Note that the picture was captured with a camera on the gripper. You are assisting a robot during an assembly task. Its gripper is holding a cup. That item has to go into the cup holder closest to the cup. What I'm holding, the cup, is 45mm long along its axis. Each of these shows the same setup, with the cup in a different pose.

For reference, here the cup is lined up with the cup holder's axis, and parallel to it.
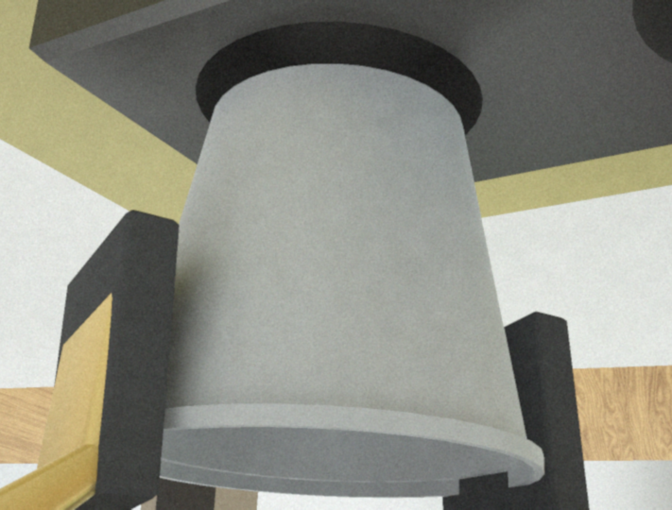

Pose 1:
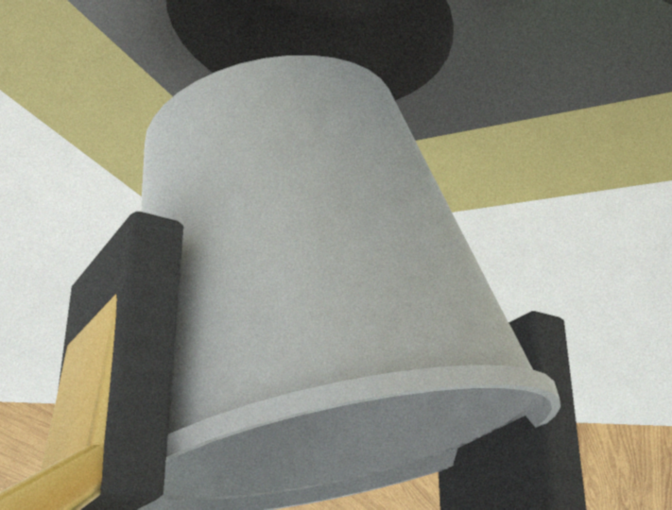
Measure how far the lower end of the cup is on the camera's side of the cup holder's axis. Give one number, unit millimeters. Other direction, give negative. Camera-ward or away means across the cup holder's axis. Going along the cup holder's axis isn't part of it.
-6
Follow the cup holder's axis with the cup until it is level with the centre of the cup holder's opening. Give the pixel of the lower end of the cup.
x=286, y=50
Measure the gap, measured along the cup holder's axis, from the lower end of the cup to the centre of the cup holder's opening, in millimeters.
14

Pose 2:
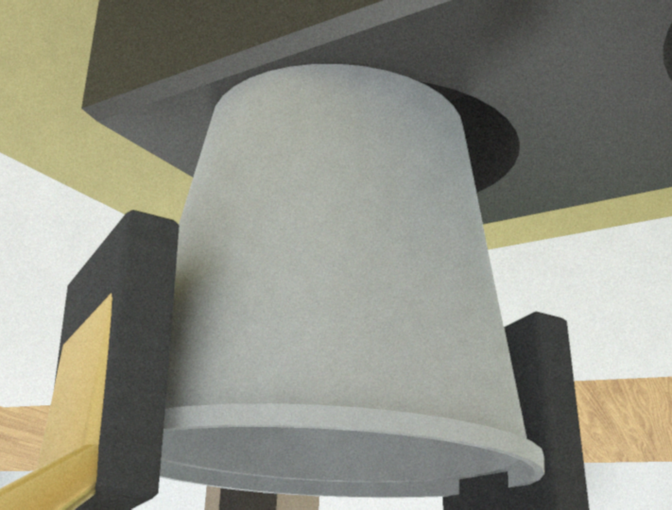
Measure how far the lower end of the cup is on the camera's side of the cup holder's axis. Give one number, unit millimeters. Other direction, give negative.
+6
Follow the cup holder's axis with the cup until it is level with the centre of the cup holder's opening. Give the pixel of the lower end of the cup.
x=337, y=131
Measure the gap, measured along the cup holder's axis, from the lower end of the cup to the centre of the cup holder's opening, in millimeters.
0

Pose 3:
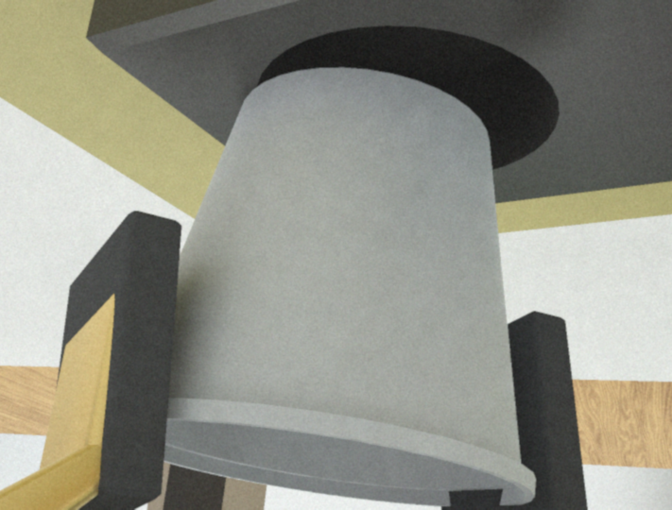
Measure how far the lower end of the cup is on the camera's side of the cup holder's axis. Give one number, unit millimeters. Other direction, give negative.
-6
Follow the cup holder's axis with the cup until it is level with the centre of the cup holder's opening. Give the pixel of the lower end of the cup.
x=364, y=130
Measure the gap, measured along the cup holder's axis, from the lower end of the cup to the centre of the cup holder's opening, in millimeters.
1

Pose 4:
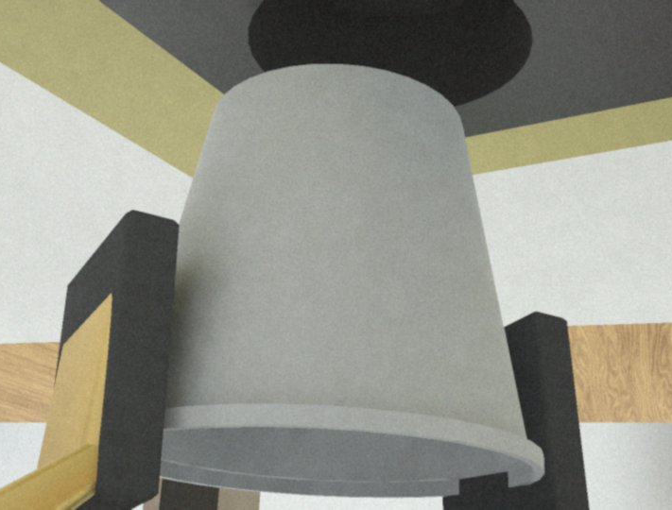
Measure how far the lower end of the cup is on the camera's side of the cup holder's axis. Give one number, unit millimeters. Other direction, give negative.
-1
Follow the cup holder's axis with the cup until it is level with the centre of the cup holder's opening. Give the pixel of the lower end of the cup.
x=341, y=50
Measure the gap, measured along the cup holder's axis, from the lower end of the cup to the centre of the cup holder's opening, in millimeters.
13

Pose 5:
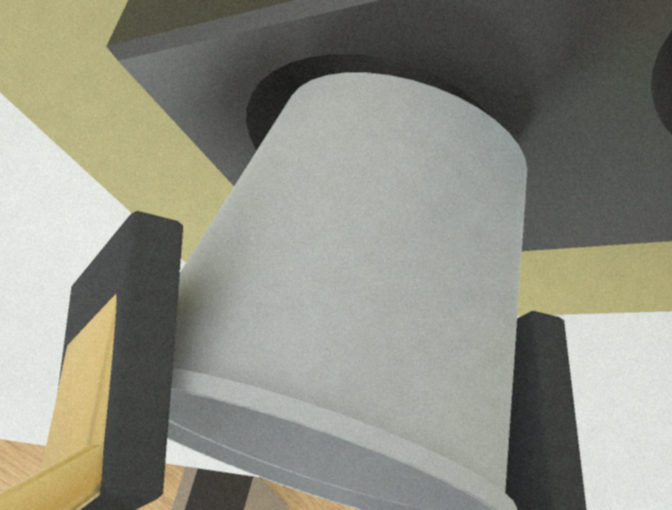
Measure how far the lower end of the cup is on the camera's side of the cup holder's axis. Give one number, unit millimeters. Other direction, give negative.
+8
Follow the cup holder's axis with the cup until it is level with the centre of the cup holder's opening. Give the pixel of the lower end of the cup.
x=411, y=120
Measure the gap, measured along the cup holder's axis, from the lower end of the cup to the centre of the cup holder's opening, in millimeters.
5

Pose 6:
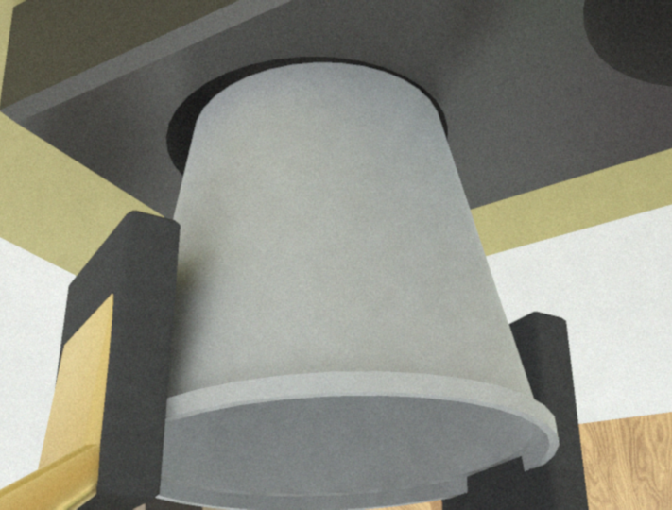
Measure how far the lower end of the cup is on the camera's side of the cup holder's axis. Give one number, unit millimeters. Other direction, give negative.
+2
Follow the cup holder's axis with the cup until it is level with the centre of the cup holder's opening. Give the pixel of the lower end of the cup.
x=317, y=137
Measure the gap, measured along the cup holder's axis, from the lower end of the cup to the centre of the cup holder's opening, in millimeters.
0

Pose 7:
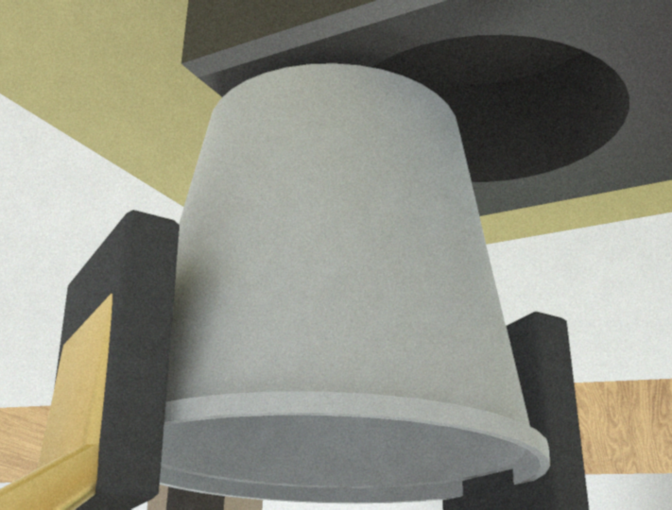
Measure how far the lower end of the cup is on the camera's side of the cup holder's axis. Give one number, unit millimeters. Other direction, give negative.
+2
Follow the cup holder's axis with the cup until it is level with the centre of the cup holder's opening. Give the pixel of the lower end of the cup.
x=334, y=113
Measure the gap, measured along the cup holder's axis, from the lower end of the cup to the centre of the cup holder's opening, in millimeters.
4
